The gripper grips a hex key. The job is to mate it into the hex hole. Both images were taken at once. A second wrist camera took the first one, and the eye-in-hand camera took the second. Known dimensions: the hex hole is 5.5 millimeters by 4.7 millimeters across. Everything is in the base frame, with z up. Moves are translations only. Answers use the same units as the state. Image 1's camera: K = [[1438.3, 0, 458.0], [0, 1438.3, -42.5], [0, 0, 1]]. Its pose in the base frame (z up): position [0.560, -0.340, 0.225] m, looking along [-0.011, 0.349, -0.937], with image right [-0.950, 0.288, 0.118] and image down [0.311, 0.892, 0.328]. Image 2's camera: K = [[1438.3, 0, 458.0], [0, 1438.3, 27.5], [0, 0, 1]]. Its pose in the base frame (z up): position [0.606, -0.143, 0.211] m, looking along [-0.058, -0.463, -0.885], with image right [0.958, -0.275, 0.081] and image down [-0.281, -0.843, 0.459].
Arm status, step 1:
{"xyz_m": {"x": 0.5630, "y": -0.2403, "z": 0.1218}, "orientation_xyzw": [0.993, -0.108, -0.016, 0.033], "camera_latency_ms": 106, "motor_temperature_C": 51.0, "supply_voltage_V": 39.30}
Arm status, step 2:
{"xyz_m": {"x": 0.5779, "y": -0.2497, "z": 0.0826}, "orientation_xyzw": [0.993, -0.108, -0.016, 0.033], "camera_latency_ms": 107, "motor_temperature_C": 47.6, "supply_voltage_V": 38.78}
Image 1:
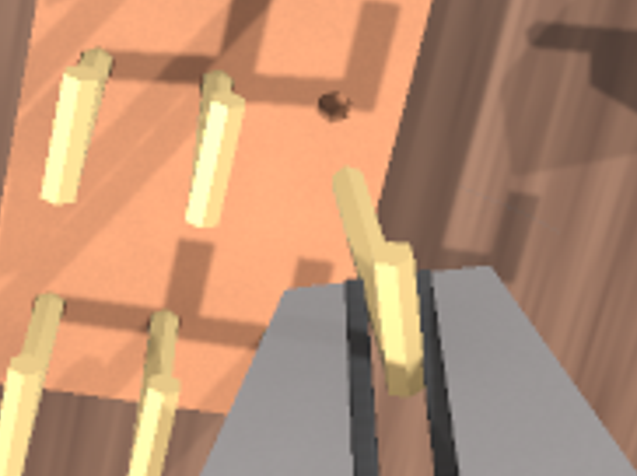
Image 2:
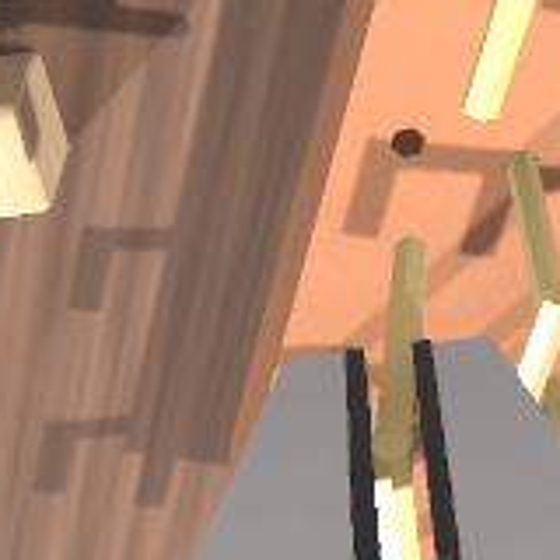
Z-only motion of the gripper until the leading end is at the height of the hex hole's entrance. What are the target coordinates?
{"x": 0.5779, "y": -0.2497, "z": 0.0580}

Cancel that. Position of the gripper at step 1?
{"x": 0.5630, "y": -0.2403, "z": 0.1218}

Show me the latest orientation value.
[0.993, -0.108, -0.016, 0.033]
